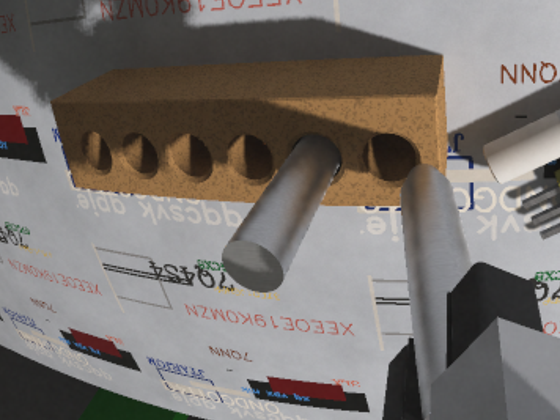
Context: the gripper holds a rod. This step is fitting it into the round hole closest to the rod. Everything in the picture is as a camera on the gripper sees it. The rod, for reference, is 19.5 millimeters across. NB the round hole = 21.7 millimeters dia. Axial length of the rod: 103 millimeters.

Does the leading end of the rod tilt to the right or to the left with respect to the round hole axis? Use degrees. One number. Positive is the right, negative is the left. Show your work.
Leading end at (423, 177)
50 mm back along its center line: (439, 266)
If it were straight, that would be at (411, 258)
The difference has a component of 29.4 px to the right
At about 3.39 px/mm, that's 29.4 / 3.39 = 8.7 mm
Its rear end leans asin(8.7 / 50) = 10° that way, so its leading end points to the left
Final answer: -10

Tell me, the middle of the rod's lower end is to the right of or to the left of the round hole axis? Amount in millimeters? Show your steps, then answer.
Leading end at (423, 177), round hole at (388, 160)
Gap along the axis ≈ 7.6 mm
Pushed straight in, it lands at (425, 167)
Its miss has a component of 37.4 px to the right
Scale that way ≈ 2.53 px/mm
Offset = 37.4 / 2.53 = 14.8 mm
Final answer: right, 14.8 mm
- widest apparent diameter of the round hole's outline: 55 px
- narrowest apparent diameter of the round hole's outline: 48 px
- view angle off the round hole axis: 28°
